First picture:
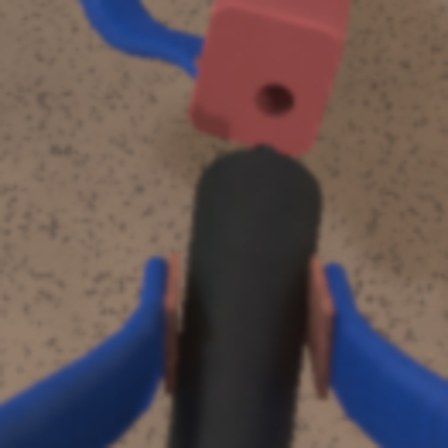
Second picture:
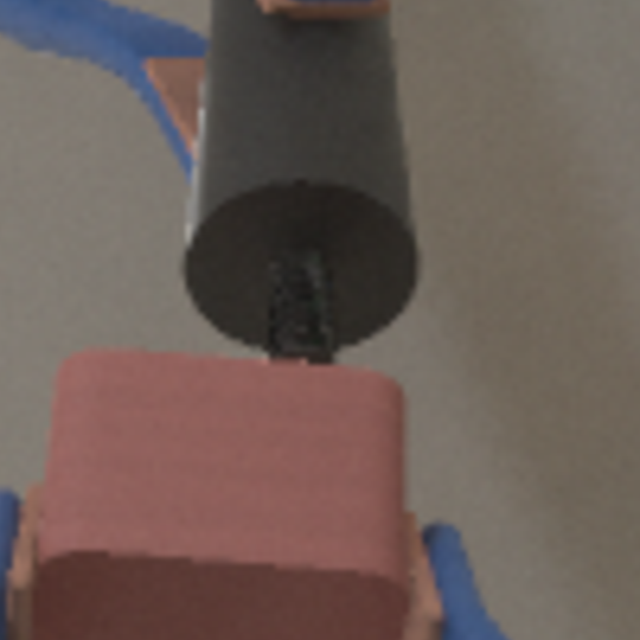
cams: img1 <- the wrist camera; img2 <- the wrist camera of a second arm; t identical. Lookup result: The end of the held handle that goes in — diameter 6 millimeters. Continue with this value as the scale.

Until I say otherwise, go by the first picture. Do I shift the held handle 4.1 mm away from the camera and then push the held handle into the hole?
Not yet. That move goes the wrong way. Tilt the held handle's rear end 3 deg left, pivoting on its leading end. Shift the held handle 4.1 mm toward the camera. Then guide it straight in.
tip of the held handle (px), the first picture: (263, 156)
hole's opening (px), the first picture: (274, 100)
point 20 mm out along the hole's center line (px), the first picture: (260, 165)
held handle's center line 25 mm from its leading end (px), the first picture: (252, 248)
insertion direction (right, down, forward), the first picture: [0.14, -0.65, 0.74]
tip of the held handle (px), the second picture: (301, 372)
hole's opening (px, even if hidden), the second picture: (251, 470)
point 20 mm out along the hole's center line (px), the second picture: (257, 295)
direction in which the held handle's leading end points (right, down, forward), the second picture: [-0.03, 0.76, -0.65]
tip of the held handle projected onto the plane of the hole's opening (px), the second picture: (299, 477)
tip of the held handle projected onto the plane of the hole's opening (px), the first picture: (271, 119)

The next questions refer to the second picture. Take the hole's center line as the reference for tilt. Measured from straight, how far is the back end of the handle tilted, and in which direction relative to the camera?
3°, away from the camera
